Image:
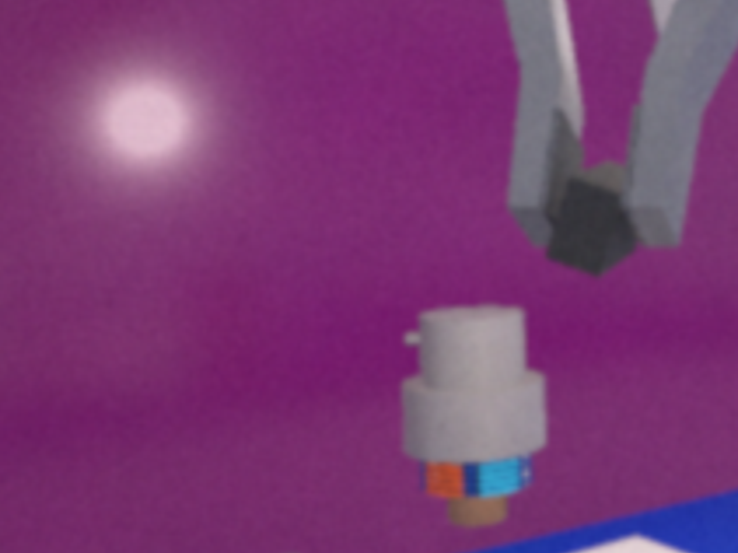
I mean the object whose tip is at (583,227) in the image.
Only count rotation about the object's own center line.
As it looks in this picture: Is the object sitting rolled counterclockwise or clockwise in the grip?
Clockwise
